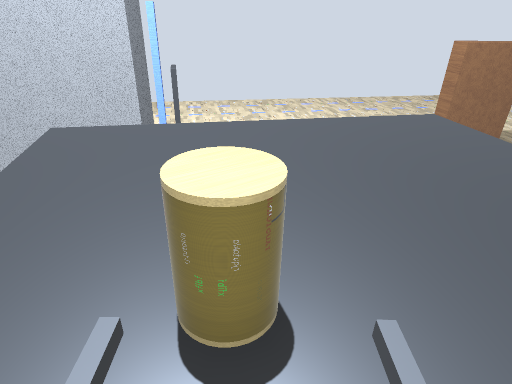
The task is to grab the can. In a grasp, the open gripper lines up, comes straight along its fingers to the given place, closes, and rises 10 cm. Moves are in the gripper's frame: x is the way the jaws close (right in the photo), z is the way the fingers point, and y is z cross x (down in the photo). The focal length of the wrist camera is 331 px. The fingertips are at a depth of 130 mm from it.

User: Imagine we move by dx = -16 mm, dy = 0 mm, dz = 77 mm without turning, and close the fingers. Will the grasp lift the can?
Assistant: Yes.
